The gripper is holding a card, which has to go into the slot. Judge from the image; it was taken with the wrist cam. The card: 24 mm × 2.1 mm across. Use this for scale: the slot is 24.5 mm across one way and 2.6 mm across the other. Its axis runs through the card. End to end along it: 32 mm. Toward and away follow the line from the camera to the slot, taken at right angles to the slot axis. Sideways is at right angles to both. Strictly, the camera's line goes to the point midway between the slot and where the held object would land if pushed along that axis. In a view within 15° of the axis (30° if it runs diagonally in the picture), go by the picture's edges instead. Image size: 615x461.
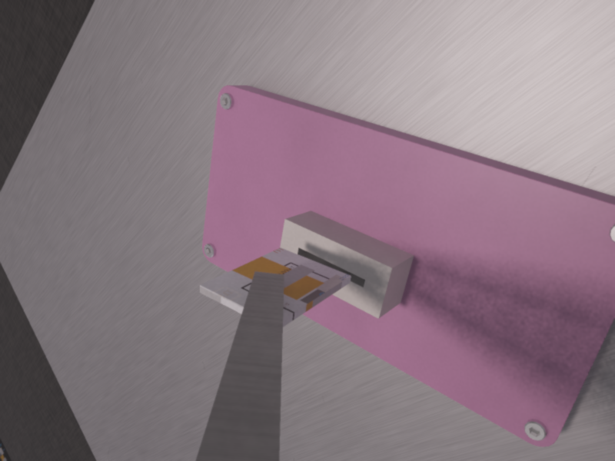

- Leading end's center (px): x=314, y=264
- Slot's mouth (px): x=329, y=266
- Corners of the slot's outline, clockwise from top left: x=298, y=247, x=365, y=279, x=363, y=287, x=297, y=254
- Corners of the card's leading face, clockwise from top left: x=280, y=247, x=351, y=275, x=350, y=282, x=280, y=253
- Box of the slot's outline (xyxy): [297, 247, 365, 287]
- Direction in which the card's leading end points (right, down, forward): [0.58, -0.26, 0.77]
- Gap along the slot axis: 10.2 mm
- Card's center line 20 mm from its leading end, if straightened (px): x=267, y=285
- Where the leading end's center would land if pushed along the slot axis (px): x=334, y=255
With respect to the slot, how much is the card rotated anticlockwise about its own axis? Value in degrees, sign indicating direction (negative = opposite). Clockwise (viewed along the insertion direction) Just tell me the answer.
4
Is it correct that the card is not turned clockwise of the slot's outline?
Yes
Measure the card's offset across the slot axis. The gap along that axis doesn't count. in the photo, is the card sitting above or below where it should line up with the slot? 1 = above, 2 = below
1
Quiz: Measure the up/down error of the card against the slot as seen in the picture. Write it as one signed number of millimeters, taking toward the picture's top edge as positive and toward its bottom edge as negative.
+2.5 mm
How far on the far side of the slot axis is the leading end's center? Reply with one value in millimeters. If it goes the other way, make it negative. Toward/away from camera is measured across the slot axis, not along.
-3.5
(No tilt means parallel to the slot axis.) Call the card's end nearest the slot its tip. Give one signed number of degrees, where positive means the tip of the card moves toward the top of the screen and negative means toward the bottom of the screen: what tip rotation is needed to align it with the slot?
-3
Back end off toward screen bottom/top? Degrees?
Toward screen bottom, 3°
